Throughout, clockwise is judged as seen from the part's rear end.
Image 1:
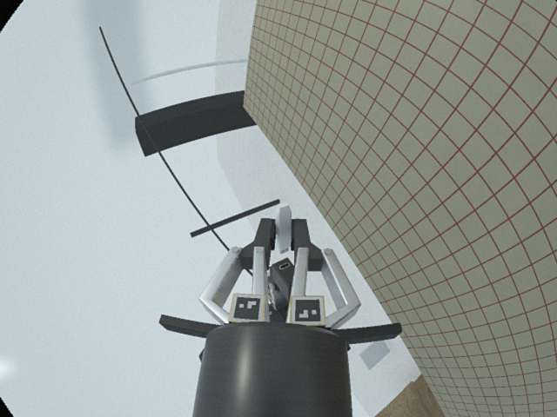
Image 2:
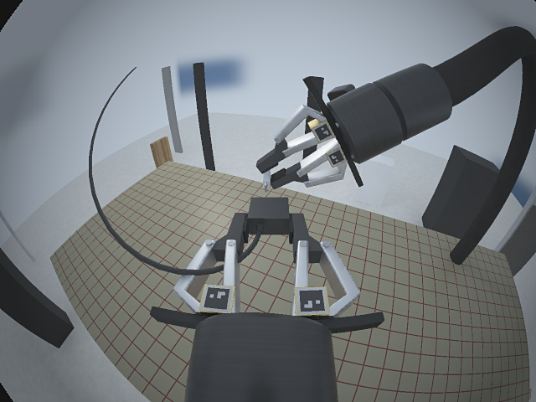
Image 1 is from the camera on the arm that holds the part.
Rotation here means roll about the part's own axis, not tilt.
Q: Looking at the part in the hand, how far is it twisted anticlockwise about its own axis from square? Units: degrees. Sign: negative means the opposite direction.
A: 31

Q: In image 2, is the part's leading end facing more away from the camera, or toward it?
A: Toward
